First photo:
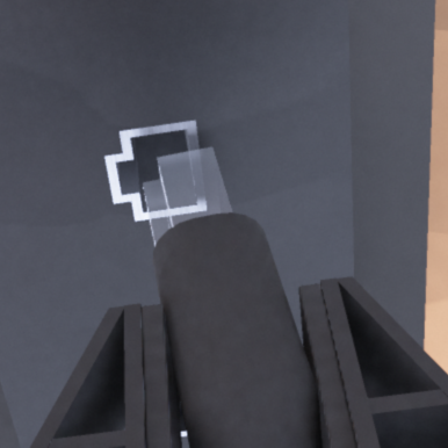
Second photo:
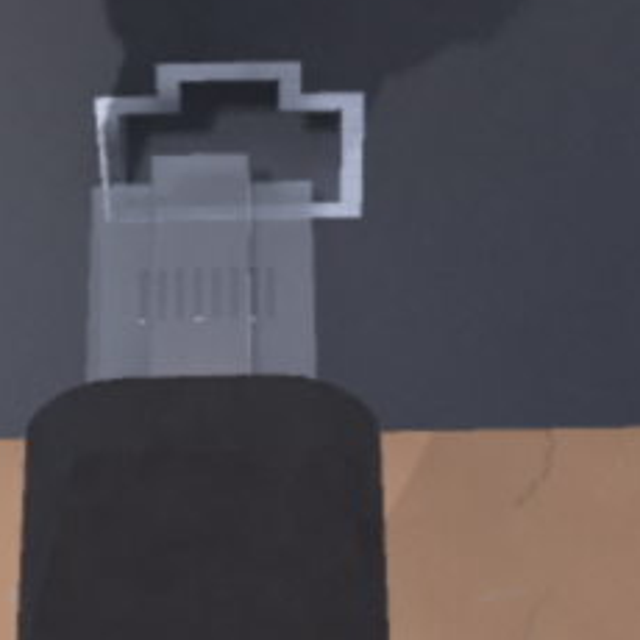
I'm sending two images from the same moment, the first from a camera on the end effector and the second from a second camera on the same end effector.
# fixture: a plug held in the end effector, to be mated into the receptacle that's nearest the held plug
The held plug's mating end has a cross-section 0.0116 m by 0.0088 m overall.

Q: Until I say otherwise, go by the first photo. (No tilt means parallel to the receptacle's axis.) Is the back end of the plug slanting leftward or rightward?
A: It slants rightward.
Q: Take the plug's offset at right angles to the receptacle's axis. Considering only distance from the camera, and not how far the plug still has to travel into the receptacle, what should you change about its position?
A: Move it closer to the camera
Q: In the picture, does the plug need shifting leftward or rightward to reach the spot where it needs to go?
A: It needs shifting leftward.
